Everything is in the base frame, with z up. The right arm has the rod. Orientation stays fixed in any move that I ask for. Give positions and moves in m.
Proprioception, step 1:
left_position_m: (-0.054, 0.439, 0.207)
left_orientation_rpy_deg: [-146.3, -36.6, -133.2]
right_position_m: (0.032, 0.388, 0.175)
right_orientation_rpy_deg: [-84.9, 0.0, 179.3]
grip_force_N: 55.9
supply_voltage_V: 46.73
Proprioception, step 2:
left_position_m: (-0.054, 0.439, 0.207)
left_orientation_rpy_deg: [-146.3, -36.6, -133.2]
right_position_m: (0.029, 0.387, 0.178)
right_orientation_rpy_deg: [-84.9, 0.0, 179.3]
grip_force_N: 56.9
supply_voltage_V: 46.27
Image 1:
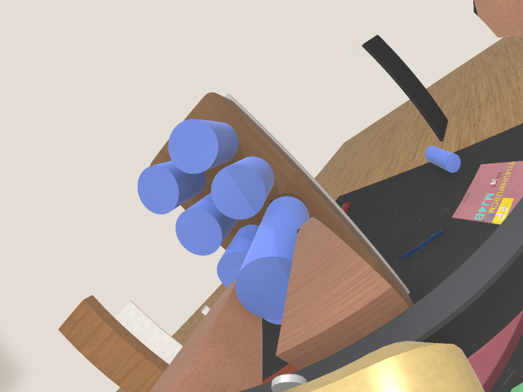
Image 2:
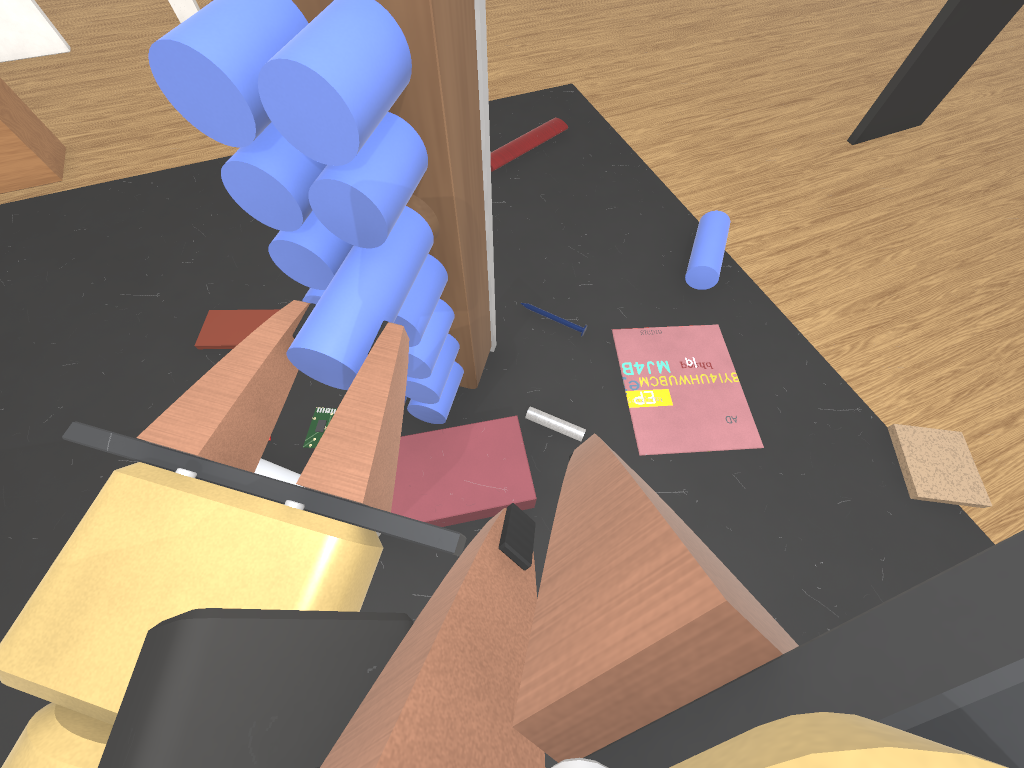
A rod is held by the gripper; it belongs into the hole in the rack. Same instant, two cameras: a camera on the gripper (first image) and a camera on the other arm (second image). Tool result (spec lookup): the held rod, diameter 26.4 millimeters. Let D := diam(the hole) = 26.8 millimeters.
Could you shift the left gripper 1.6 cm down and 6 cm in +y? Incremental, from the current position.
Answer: (0.000, 0.060, -0.016)
